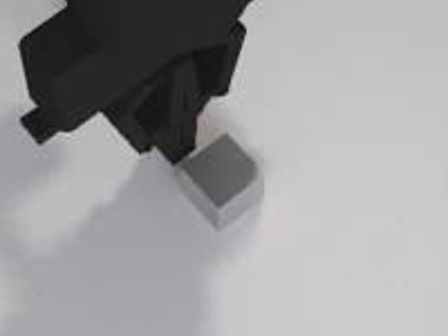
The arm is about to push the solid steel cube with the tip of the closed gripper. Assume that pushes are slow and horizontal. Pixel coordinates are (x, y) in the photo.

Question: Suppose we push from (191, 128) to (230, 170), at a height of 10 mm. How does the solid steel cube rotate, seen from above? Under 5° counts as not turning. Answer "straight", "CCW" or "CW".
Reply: CW
